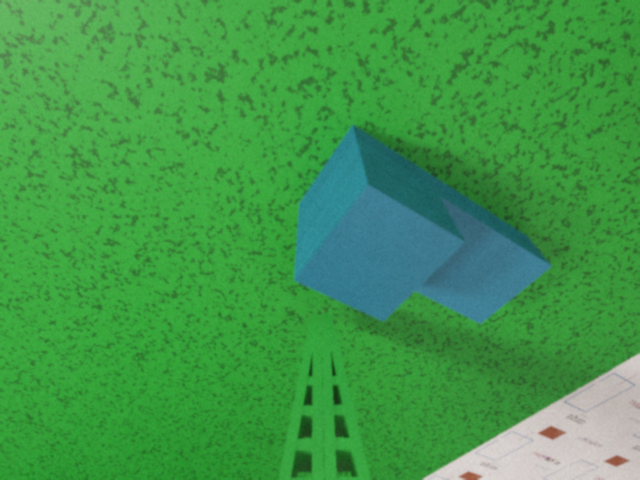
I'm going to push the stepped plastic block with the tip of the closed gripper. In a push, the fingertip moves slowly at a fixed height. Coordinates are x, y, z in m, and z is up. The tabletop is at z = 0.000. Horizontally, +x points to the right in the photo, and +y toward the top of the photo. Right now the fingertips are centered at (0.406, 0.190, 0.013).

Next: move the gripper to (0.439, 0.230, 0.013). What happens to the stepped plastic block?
It slides, and turns counterclockwise by about 30° (seen from above).

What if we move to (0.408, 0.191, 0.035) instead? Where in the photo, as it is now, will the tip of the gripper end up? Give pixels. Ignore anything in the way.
(329, 373)

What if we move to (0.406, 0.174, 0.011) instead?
(320, 348)

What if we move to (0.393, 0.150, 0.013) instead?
(292, 387)

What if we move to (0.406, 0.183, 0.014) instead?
(321, 339)
